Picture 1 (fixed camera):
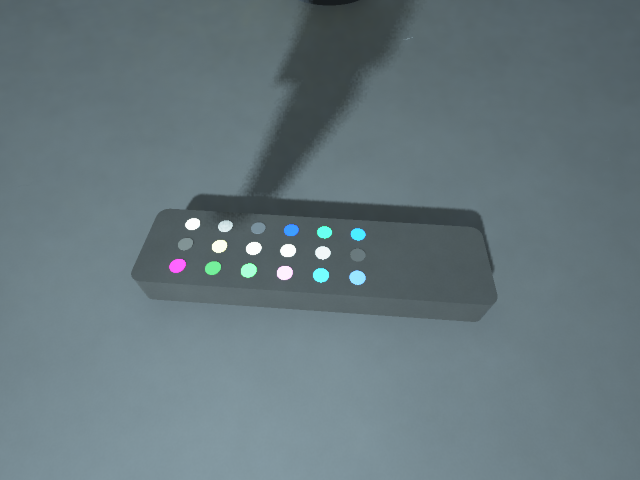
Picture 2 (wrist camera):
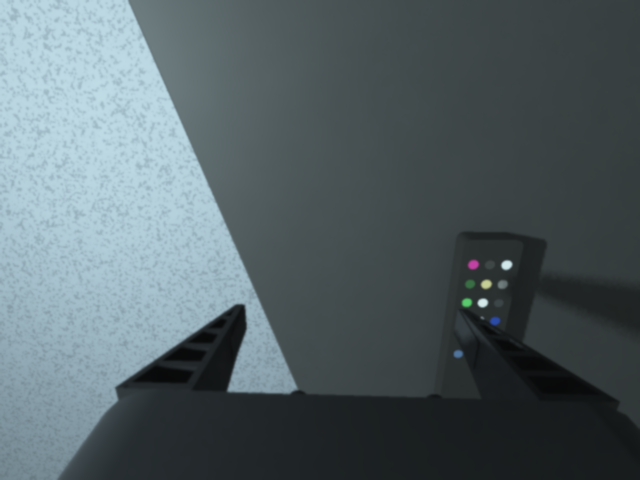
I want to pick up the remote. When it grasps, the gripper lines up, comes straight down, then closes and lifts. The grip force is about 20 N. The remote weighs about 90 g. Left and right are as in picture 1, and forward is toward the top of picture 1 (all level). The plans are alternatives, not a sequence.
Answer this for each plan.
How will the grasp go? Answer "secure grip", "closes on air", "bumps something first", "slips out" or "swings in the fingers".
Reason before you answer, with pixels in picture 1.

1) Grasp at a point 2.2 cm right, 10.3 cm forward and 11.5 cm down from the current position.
Open fingertips: [131, 350] and [196, 189]
Their height above the table: 1.0 cm
Way in: clear.
The fingers overlap it by 0.7 cm from their tips.
Width at the pads: 4.1 cm
Once gripped, the pads press on it head-on.
Weight: about 90 g
Center of mass: [314, 262], 6.9 cm horizontally from the middle of where it's gripped
The pads can hold that.
Answer: secure grip

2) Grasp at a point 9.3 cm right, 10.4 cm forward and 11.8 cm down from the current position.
Open fingertips: [309, 352] and [325, 192]
Their height above the table: 0.7 cm
Way in: clear.
The fingers overlap it by 1.0 cm from their tips.
Width at the pads: 4.1 cm
Once gripped, the pads press on it head-on.
Weight: about 90 g
Center of mass: [314, 262], 0.2 cm horizontally from the middle of where it's gripped
The pads can hold that.
Answer: secure grip

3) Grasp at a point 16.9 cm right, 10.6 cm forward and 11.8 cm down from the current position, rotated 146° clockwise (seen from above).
Open fingertips: [413, 197] and [548, 333]
Their height above the table: 0.7 cm
Way in: clear.
The fingers overlap it by 1.0 cm from their tips.
They meet a corner or a slope.
That's too steep for friction to hold.
Answer: slips out

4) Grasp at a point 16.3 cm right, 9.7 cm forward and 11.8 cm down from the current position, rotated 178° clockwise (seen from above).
Open fingertips: [485, 370] and [448, 202]
Their height above the table: 0.7 cm
Way in: clear.
The fingers overlap it by 1.0 cm from their tips.
Width at the pads: 4.1 cm
Once gripped, the pads press on it head-on.
Weight: about 90 g
Center of mass: [314, 262], 7.1 cm horizontally from the middle of where it's gripped
The pads can hold that.
Answer: secure grip

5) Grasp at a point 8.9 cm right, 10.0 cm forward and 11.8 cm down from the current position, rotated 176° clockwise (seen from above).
Open fingertips: [306, 360] and [311, 196]
Their height above the table: 0.7 cm
Way in: clear.
The fingers overlap it by 1.0 cm from their tips.
Width at the pads: 4.2 cm
Once gripped, the pads press on it head-on.
Weight: about 90 g
Center of mass: [314, 262], 0.2 cm horizontally from the middle of where it's gripped
The pads can hold that.
Answer: secure grip
